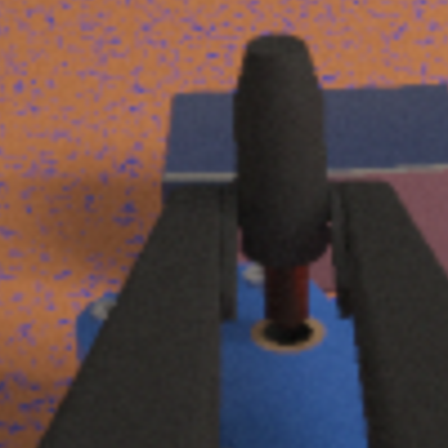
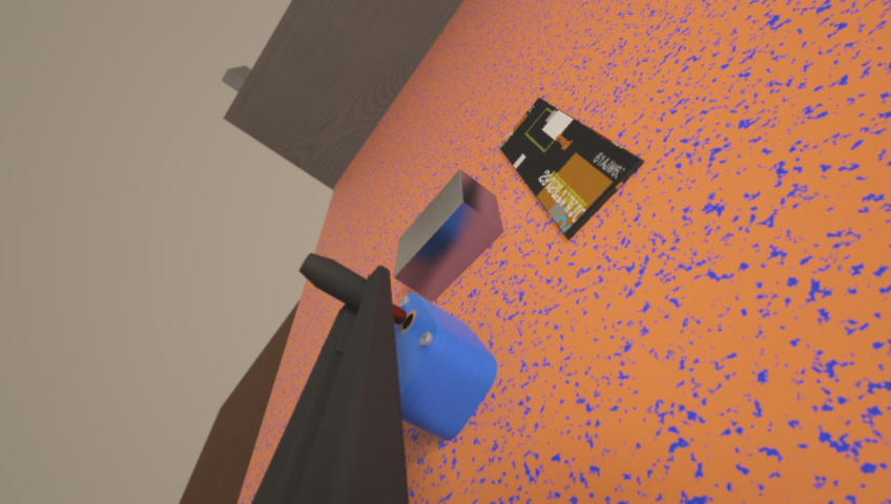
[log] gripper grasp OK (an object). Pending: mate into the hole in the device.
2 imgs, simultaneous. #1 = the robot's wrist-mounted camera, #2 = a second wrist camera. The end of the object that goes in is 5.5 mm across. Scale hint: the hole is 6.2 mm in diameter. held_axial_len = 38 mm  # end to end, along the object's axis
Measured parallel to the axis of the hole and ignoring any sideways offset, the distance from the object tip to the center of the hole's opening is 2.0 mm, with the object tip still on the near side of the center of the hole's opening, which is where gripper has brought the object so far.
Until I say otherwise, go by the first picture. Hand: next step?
It's lined up and straight, so push it straight in.
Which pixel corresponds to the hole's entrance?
(287, 332)
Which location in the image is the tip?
(287, 319)
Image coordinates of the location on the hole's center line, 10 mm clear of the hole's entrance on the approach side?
(285, 267)
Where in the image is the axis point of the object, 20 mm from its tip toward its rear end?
(281, 182)
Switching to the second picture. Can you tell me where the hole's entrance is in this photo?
(408, 321)
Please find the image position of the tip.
(403, 318)
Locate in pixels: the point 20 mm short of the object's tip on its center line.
(353, 290)
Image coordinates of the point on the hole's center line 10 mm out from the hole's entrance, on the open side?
(384, 307)
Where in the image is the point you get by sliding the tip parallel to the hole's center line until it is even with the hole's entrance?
(408, 321)
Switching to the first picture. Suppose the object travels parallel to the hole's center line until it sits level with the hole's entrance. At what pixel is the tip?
(287, 332)
